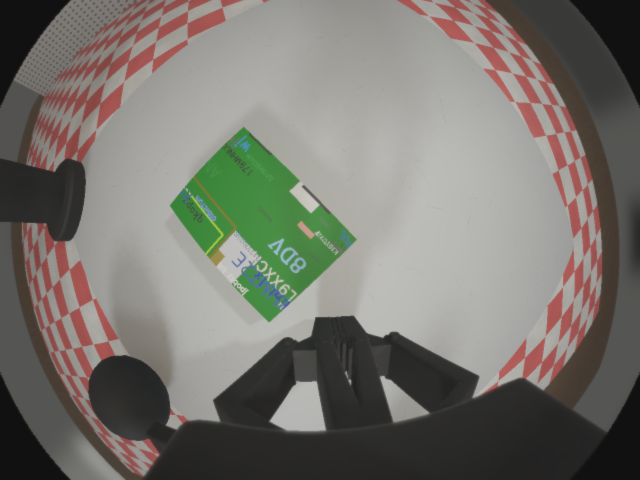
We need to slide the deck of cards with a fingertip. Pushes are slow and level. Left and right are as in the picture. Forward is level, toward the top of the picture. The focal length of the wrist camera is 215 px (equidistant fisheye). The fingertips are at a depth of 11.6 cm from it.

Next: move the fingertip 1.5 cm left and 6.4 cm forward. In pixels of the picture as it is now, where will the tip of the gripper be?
(308, 216)

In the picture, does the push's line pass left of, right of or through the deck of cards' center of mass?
Right of it

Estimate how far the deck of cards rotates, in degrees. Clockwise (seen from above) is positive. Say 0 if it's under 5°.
-24
